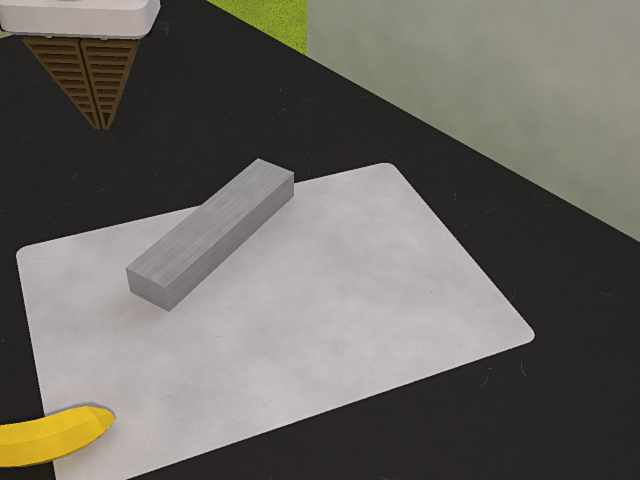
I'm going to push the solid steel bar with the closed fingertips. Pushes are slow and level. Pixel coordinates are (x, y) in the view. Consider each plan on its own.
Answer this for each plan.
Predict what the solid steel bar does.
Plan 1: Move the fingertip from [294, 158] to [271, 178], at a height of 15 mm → It slides along with almost no turn.
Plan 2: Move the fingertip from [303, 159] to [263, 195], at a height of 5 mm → It slides along with almost no turn.
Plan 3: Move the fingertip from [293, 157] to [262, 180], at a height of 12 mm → It slides along with almost no turn.
